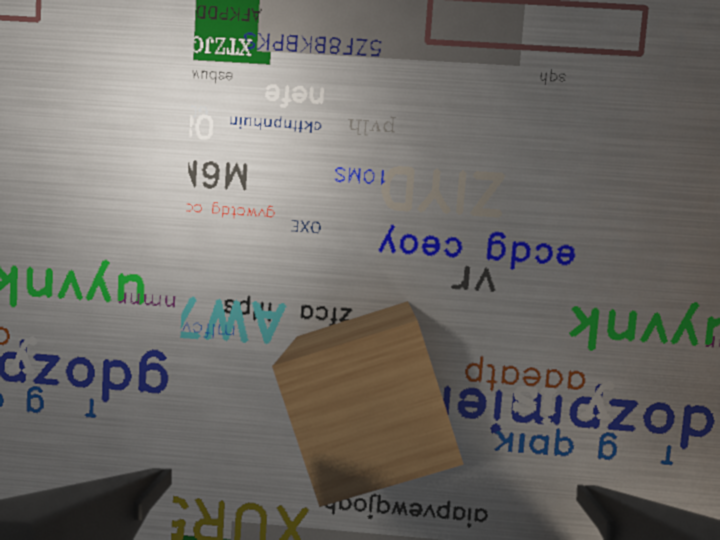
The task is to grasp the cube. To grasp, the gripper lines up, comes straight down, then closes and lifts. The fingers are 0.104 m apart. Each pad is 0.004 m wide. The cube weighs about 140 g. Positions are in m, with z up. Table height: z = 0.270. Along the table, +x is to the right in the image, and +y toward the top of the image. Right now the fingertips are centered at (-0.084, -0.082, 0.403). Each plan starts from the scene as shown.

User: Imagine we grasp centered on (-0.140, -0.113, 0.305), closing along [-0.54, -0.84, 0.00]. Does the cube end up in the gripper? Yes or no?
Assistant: No

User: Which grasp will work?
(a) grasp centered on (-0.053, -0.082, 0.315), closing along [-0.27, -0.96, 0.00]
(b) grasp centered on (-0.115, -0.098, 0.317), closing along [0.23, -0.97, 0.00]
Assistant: (b)

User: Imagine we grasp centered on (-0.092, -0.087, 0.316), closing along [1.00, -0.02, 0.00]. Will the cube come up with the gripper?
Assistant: Yes

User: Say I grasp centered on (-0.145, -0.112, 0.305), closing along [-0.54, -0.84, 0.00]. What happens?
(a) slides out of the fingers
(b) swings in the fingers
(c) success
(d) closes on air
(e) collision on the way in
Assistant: e

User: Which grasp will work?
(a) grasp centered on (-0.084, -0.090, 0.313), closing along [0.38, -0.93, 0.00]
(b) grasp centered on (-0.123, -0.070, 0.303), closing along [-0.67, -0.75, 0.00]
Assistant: (a)

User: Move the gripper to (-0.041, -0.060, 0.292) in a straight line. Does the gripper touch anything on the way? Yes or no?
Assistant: Yes
